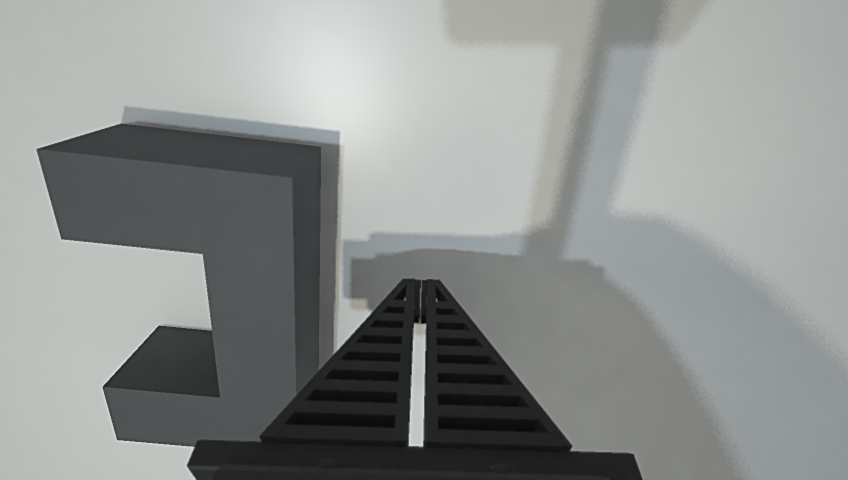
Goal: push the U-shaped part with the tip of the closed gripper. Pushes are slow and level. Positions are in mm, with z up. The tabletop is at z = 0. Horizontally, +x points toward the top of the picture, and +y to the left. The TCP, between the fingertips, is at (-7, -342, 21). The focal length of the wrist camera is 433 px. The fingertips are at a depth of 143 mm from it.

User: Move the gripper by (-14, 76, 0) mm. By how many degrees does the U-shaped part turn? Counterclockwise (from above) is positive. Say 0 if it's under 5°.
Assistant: 0

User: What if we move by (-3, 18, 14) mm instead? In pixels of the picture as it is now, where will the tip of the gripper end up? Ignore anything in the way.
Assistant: (362, 316)
